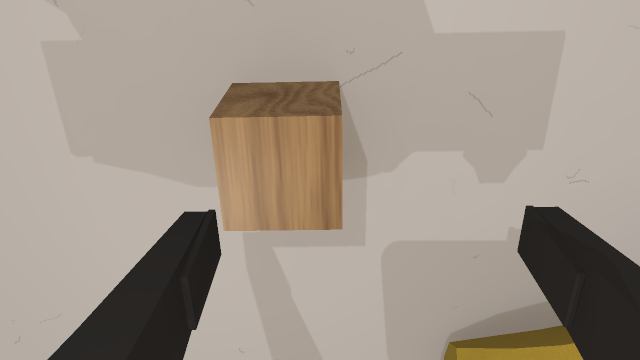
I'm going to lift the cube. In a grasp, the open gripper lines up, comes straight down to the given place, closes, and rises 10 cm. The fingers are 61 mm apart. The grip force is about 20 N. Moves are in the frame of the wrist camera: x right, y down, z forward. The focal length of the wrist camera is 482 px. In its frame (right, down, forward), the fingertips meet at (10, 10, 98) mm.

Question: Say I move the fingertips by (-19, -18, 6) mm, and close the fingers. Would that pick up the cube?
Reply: Yes.
